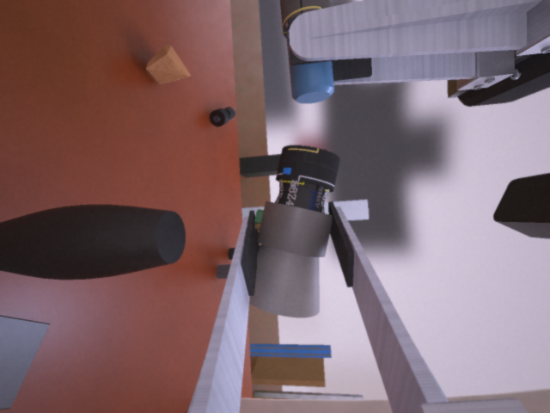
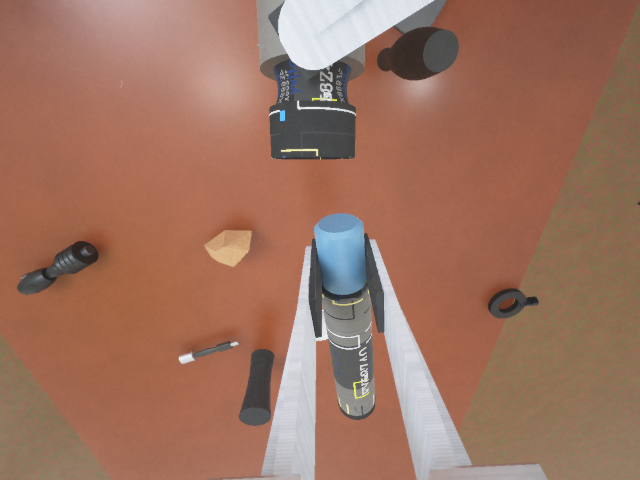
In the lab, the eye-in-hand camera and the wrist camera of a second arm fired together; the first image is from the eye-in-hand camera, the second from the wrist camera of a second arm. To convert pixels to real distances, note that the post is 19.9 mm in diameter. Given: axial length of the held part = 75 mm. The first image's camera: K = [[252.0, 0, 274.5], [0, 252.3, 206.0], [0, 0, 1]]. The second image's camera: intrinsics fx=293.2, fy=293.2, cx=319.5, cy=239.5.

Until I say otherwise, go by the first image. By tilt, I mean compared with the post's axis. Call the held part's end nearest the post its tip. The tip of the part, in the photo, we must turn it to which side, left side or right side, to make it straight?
left
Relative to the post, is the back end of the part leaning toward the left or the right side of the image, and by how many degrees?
Toward the left side, 17 degrees
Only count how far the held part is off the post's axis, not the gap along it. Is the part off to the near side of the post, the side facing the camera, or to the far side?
far
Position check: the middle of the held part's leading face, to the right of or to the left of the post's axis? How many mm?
left, 3.5 mm
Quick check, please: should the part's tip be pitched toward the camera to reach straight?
Yes
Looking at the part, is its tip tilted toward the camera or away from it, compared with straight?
away
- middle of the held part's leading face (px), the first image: [310, 154]
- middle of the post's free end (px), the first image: [313, 98]
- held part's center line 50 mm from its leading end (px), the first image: [290, 249]
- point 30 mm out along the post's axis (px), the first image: [318, 161]
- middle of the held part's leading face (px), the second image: [313, 158]
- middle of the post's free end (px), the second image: [338, 222]
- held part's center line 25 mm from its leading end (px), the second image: [312, 82]
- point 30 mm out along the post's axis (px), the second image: [330, 146]
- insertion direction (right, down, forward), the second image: [0.12, 0.85, 0.52]
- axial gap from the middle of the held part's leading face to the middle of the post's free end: 25.7 mm
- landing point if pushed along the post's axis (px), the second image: [321, 220]
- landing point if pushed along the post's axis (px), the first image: [306, 103]
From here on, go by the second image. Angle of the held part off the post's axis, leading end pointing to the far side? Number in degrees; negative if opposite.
-17
